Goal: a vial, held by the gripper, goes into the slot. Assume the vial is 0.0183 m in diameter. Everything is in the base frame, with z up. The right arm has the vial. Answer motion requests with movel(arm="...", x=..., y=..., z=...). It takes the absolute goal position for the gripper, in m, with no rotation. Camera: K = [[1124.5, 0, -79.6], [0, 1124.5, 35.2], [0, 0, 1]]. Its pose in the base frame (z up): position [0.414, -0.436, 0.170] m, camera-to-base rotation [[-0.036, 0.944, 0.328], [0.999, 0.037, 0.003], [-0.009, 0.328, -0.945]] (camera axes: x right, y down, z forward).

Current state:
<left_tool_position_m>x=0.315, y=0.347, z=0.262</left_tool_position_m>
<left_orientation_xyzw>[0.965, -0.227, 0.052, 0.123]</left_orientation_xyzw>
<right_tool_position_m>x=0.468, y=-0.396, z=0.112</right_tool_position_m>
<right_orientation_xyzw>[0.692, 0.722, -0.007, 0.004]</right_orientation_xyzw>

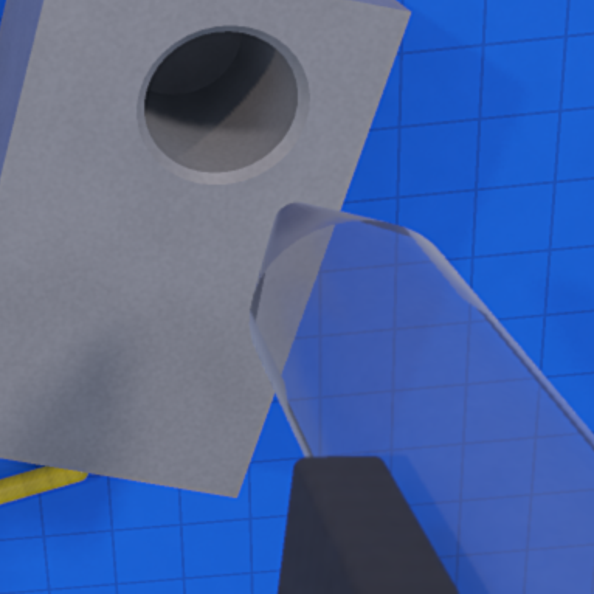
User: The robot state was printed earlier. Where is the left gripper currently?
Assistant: x=0.315, y=0.347, z=0.262
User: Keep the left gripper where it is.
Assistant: movel(arm="left", x=0.315, y=0.347, z=0.262)
